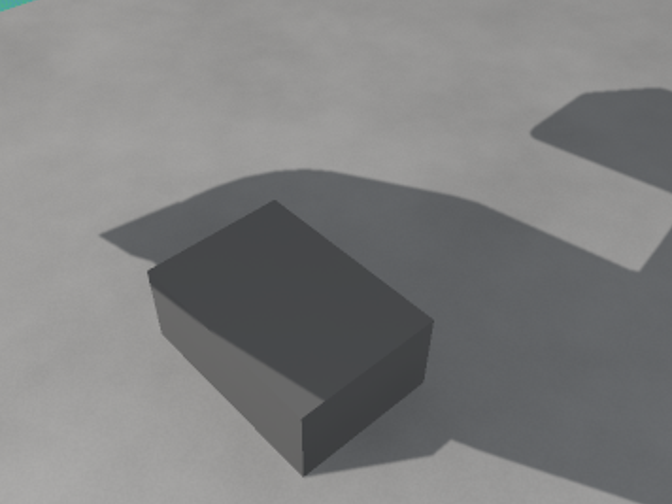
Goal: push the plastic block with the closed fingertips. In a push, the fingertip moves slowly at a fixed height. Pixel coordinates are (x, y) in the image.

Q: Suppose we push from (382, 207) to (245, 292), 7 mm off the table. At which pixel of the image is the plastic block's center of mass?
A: (287, 327)

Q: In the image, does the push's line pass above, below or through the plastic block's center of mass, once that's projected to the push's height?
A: Above it

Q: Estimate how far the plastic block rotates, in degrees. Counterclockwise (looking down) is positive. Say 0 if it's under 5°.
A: 53
